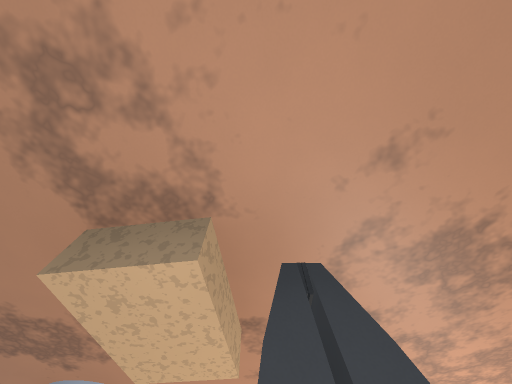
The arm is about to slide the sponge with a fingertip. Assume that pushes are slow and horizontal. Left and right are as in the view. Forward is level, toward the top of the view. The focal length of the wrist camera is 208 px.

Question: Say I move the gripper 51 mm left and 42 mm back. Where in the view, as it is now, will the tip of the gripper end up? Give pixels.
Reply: [198, 324]

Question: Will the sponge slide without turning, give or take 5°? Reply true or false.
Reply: false

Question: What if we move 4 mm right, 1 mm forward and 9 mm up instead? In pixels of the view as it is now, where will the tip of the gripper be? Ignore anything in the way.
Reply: [312, 287]
